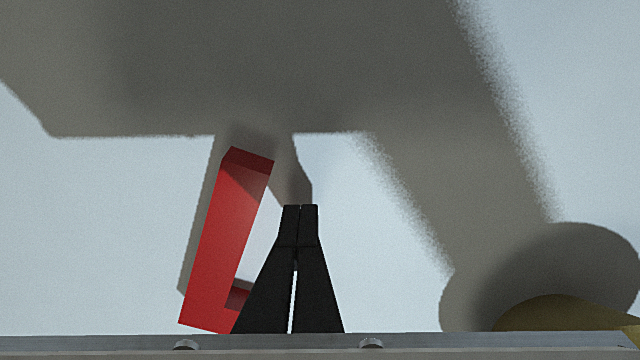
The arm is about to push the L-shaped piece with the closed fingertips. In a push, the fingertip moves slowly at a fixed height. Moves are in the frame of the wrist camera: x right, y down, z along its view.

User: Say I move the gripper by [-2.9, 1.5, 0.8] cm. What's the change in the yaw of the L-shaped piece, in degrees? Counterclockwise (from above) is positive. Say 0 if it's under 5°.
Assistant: 17
